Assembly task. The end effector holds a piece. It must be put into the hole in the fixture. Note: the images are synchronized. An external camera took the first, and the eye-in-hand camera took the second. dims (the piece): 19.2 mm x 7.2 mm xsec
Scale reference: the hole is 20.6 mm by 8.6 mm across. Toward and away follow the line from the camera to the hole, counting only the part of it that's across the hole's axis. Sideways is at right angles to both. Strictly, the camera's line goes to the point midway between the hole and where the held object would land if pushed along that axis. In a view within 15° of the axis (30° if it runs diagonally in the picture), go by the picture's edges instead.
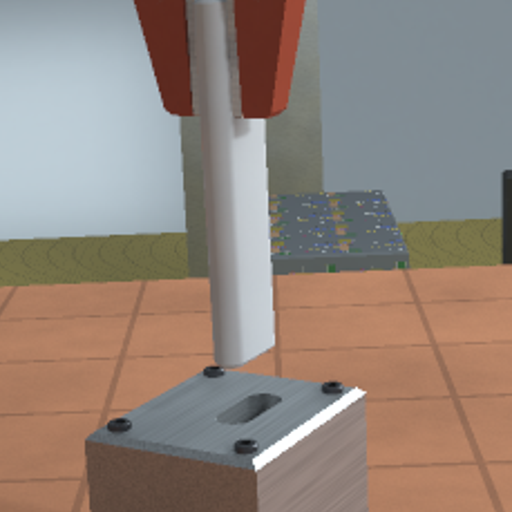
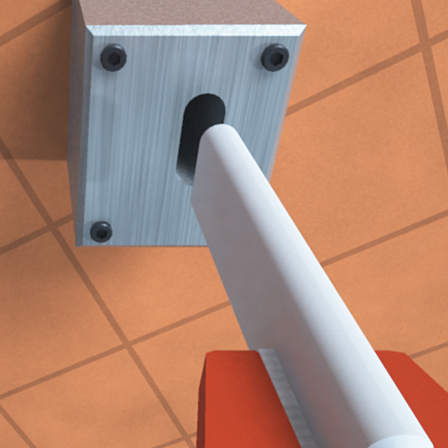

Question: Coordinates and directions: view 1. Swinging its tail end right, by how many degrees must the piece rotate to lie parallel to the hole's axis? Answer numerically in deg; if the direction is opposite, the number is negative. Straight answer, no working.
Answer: 0.2
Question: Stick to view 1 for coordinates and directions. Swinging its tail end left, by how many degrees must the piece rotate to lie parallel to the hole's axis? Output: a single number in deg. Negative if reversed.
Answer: -0.2
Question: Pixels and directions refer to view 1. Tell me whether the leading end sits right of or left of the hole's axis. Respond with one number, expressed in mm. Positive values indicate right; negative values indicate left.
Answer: -0.2
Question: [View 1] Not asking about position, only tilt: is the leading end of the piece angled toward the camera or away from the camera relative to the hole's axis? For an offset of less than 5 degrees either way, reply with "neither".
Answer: neither
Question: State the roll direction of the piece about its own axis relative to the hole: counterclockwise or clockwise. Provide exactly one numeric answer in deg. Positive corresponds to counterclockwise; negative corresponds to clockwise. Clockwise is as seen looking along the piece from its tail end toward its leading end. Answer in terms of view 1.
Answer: 0.0
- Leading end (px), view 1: (245, 357)
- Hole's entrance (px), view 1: (248, 408)
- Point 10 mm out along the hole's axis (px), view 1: (246, 365)
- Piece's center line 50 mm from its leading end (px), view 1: (233, 128)
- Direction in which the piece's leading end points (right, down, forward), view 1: [0.05, 0.96, 0.26]
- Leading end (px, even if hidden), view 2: (212, 168)
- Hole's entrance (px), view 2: (200, 141)
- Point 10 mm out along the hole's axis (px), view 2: (210, 162)
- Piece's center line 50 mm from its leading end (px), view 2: (293, 332)
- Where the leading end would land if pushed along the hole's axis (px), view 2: (199, 143)
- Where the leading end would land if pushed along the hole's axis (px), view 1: (247, 409)
